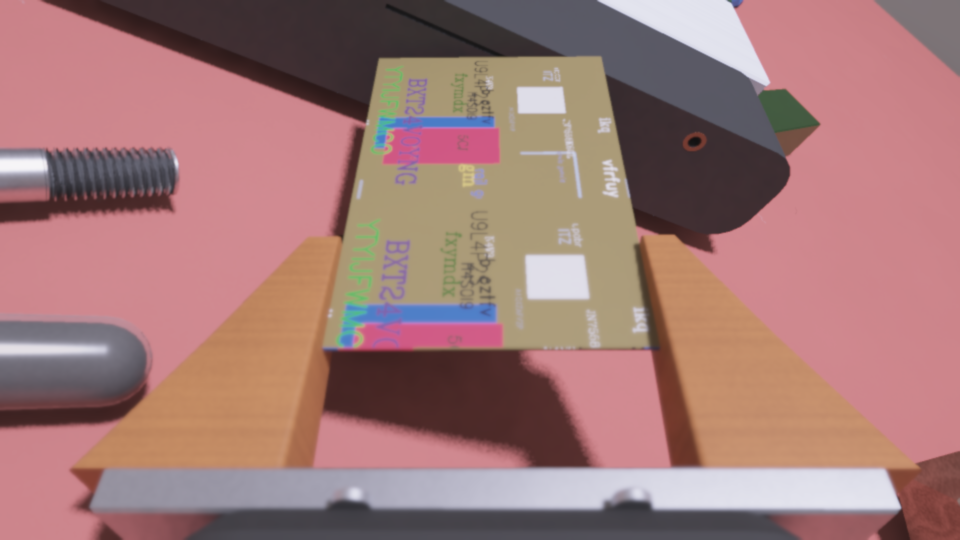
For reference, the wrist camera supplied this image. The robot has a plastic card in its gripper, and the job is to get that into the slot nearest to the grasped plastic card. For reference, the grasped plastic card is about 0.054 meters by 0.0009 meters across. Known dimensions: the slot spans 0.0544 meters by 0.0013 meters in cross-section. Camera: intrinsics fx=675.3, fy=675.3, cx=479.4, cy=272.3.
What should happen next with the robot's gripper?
Turn the plastic card 26 degrees clockwise, as seen from its back end. Then slide it straight in.
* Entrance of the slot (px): (489, 51)
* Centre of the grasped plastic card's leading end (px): (489, 58)
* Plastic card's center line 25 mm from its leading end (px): (490, 120)
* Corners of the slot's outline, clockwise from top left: (390, 5), (581, 89), (579, 93), (388, 9)
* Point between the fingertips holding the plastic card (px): (490, 248)
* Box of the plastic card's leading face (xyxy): [385, 56, 595, 61]
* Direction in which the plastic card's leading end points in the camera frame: [0.01, -0.75, 0.66]
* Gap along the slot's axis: 3.0 mm
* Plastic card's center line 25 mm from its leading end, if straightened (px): (490, 120)
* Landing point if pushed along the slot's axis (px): (489, 52)
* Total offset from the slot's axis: 0.1 mm
